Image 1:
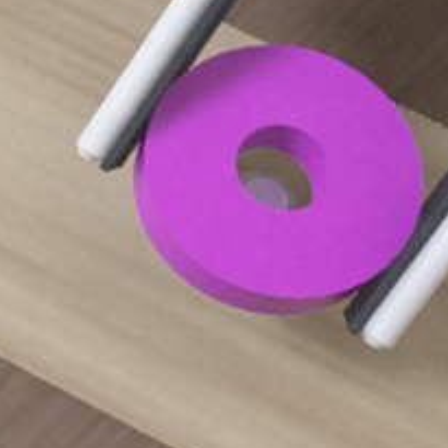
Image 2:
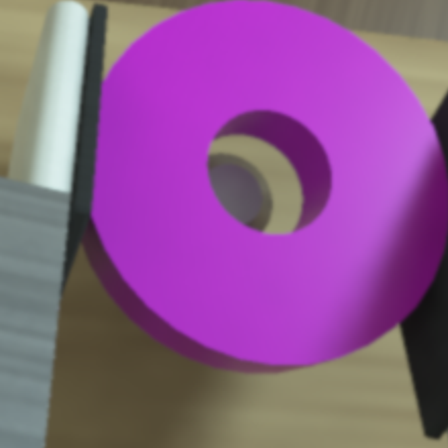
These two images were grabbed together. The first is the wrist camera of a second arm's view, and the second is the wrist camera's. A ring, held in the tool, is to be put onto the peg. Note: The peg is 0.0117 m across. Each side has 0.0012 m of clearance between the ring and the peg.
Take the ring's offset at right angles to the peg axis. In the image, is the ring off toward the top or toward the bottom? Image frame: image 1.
Top
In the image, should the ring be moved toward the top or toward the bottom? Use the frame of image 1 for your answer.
Bottom
